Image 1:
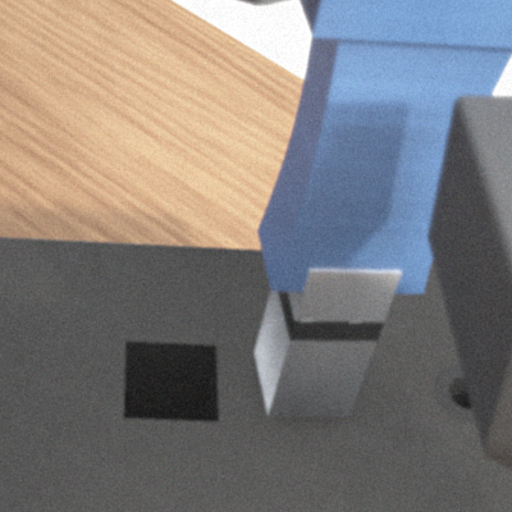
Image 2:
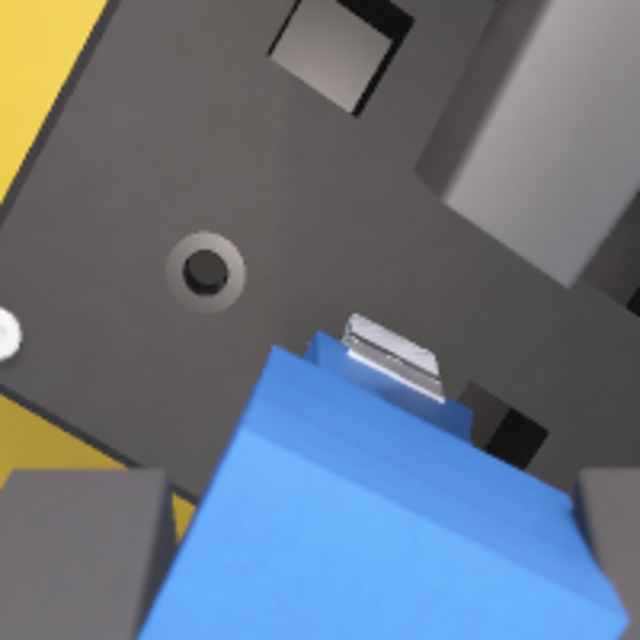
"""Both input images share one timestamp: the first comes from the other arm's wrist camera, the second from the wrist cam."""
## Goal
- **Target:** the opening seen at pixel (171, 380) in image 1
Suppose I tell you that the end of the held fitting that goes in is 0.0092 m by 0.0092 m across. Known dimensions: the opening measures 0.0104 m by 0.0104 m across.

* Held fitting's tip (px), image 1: [300, 386]
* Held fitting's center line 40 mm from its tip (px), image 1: [391, 91]
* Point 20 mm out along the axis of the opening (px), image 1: [186, 264]
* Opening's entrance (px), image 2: [483, 448]
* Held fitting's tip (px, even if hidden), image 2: [373, 372]
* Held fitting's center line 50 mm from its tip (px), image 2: [373, 518]
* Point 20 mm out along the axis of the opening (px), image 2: [523, 488]
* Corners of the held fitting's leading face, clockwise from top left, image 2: [354, 314], [430, 354], [391, 429], [316, 390]
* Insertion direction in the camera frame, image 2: [-0.10, -0.32, 0.94]
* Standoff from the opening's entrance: 1 mm
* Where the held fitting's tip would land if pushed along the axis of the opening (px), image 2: [372, 371]
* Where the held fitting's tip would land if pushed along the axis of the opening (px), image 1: [299, 390]

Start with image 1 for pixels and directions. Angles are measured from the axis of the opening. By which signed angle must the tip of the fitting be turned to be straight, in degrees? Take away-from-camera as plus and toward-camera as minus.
+7°

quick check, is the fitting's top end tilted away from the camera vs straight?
yes

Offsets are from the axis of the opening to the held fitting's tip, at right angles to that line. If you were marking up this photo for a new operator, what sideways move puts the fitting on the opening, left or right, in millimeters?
Left, 14 mm

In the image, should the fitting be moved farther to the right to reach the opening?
No

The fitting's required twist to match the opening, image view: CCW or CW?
CW

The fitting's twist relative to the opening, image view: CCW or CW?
CCW

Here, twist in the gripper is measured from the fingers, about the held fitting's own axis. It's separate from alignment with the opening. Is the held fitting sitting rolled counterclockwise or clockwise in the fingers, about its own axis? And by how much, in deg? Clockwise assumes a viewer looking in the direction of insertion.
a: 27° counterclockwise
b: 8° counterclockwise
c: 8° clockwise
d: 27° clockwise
d

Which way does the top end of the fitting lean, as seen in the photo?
Right

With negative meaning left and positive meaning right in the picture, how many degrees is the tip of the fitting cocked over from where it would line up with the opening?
-2°
